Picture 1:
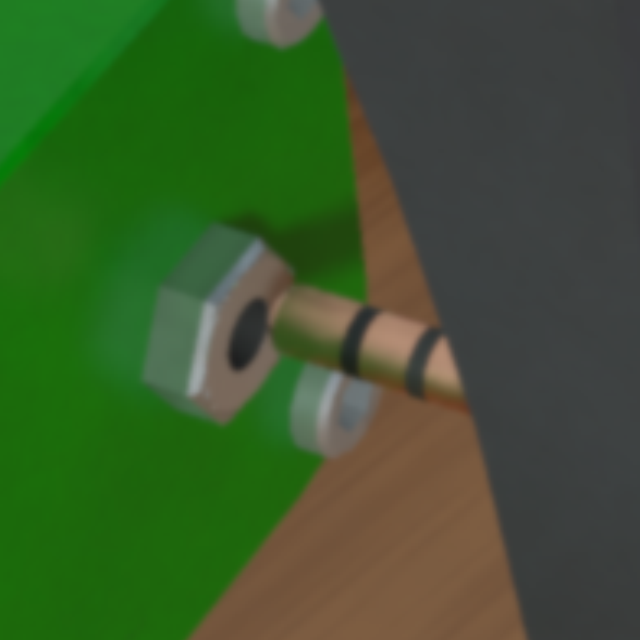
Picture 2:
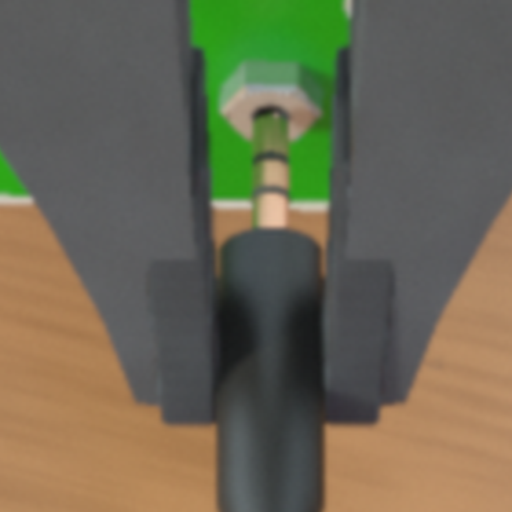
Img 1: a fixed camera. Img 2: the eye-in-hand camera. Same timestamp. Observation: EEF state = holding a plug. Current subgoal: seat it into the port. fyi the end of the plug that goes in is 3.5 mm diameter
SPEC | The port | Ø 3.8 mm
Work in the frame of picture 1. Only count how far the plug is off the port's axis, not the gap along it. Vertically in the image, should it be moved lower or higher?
Lower
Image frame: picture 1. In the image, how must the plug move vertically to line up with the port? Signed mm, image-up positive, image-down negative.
-1.4 mm
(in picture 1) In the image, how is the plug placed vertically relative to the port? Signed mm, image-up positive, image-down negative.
+1.4 mm
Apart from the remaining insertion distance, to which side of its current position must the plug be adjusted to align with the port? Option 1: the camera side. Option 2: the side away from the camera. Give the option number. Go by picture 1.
2
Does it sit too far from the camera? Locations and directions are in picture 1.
No.
